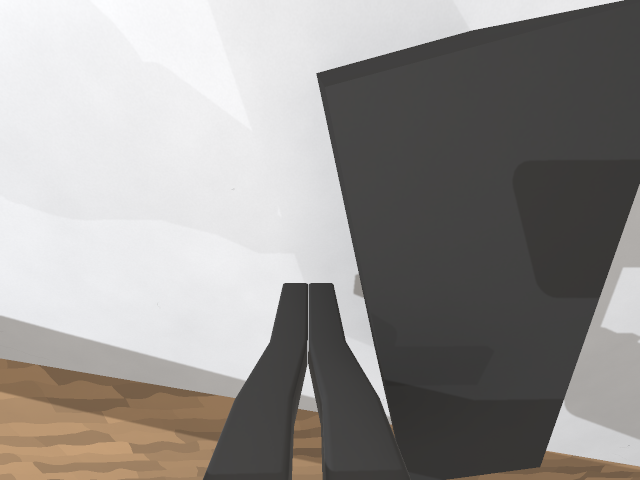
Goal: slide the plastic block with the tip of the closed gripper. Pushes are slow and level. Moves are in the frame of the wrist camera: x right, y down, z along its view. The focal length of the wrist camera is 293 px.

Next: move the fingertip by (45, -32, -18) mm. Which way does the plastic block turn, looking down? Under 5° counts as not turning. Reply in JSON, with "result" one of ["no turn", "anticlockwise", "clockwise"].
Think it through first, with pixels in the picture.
The push goes from (308, 295) to (436, 214).
In the picture, it goes mostly right.
The center of mass is at (434, 282). Projected to the push's height, it's at (428, 270).
The push's line passes above the center of mass.
Pushing right, above the center of mass, turns it clockwise.
Answer: {"result": "clockwise"}
